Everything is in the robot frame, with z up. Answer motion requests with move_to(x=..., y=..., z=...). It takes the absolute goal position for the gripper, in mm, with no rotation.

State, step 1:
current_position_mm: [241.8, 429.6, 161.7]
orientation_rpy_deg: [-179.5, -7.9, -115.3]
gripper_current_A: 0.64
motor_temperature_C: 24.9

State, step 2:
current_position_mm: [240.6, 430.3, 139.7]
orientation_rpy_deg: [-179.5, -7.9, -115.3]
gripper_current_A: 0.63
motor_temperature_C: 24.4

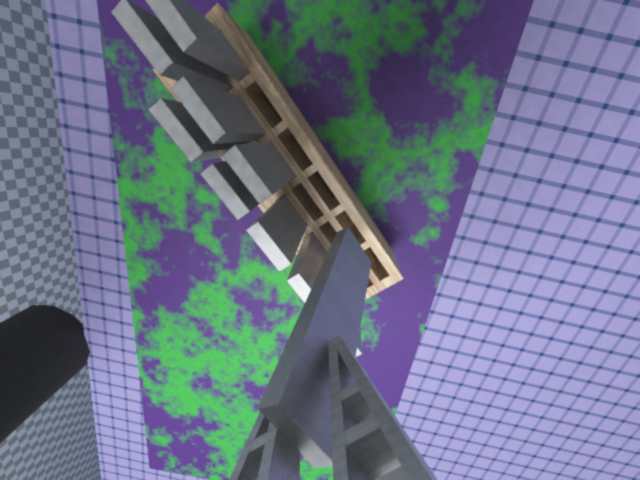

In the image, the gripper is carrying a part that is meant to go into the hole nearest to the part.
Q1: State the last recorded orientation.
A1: [-179.5, -7.9, -115.3]
